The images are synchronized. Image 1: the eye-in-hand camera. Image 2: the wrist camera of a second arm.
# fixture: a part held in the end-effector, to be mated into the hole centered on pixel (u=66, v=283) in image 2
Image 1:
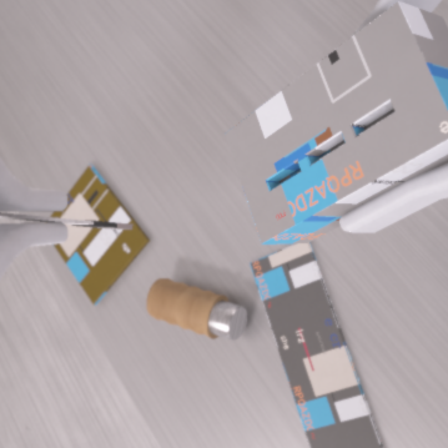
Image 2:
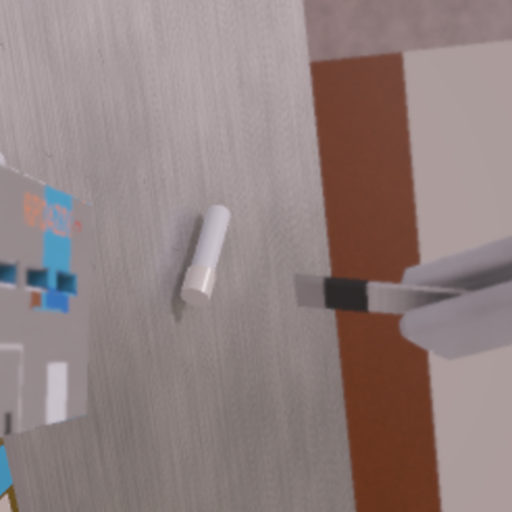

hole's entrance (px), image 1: (283, 175)
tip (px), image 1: (121, 226)
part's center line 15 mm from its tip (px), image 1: (62, 221)
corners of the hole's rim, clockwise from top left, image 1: (266, 180), (296, 161), (300, 170), (269, 189)
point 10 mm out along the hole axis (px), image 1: (251, 173)
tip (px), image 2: (296, 290)
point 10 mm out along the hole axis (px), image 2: (145, 284)
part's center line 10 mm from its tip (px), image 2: (368, 296)
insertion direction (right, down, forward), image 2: [-0.98, -0.02, 0.20]
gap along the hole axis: 26 mm
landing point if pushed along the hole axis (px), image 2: (113, 287)
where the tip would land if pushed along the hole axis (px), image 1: (209, 226)
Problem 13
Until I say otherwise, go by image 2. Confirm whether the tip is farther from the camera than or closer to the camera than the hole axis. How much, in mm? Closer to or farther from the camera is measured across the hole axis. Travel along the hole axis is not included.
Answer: 25 mm farther
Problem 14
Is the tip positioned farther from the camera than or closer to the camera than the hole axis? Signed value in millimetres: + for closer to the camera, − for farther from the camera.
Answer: -25
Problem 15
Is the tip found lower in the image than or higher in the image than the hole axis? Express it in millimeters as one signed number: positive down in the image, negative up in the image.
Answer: 0
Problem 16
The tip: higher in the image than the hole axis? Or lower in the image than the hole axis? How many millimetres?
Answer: 0 mm
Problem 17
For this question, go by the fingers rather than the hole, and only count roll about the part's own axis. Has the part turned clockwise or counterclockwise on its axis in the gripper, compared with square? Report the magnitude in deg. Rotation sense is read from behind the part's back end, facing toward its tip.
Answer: 0°
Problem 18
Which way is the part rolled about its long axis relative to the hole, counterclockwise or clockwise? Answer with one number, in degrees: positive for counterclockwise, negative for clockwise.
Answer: -24
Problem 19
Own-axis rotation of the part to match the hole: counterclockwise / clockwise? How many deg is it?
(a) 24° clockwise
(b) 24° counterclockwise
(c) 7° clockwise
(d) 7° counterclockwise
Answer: b
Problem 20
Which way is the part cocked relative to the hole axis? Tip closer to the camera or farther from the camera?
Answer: farther
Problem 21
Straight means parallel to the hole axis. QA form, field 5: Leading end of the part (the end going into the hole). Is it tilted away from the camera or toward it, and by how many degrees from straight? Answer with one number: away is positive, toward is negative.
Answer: 2°
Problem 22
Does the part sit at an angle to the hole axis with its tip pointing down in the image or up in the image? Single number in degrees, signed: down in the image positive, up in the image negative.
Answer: -4
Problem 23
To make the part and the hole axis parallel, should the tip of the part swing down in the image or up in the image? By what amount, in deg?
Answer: 4° down
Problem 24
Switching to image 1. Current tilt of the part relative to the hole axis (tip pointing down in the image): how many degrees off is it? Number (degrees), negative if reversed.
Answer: 5
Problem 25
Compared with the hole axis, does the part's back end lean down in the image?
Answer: no
